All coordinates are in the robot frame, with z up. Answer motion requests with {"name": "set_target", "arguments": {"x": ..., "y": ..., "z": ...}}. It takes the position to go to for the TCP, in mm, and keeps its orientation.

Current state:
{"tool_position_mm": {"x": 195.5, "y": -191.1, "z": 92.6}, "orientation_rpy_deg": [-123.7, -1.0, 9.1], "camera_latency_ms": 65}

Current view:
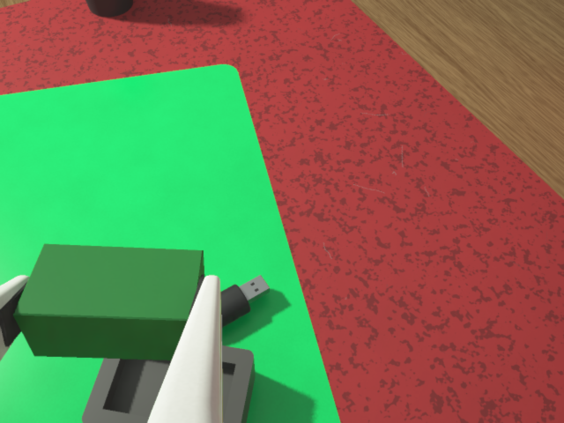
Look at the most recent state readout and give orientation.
[-123.7, -1.0, 9.1]

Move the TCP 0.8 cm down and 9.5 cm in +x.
{"name": "set_target", "arguments": {"x": 290.5, "y": -191.1, "z": 84.6}}
